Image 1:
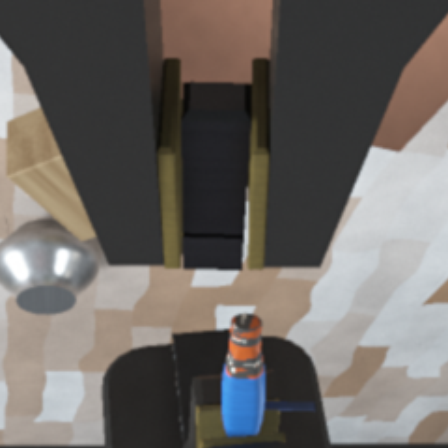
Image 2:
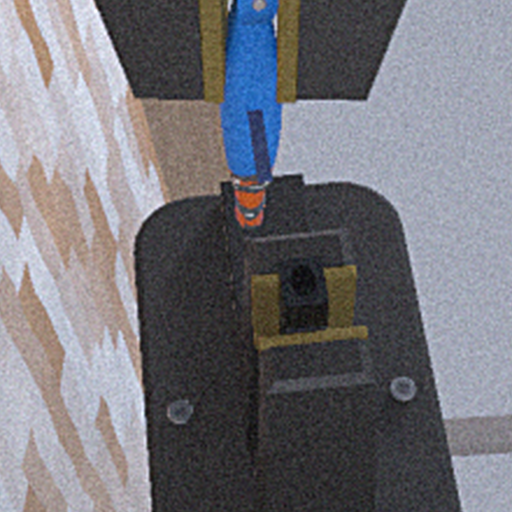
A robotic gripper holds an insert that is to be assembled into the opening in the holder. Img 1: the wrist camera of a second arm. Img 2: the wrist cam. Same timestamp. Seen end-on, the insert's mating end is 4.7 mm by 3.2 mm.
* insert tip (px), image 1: [246, 321]
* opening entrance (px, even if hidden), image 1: [212, 251]
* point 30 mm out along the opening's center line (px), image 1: [209, 381]
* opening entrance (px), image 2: [303, 280]
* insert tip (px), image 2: [249, 212]
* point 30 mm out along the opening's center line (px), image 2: [305, 138]
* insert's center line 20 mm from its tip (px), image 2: [250, 101]
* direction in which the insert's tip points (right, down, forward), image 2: [0.04, 0.54, 0.84]
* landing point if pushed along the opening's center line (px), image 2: [254, 320]
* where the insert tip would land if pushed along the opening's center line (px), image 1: [254, 210]

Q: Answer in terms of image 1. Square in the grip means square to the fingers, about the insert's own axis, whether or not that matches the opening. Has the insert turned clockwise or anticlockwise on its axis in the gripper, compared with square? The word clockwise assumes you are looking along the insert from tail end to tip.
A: anticlockwise

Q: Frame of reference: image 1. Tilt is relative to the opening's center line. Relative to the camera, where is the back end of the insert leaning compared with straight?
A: Toward the camera

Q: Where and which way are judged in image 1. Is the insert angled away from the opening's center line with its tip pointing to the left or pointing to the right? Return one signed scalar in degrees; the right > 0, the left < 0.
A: -1

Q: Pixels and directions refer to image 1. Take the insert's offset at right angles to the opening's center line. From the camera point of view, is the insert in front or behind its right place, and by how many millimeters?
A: Behind, 7.3 mm

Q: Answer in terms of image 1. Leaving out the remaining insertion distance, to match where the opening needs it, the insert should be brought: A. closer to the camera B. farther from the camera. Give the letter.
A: A

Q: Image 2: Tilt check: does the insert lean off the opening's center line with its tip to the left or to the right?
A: left
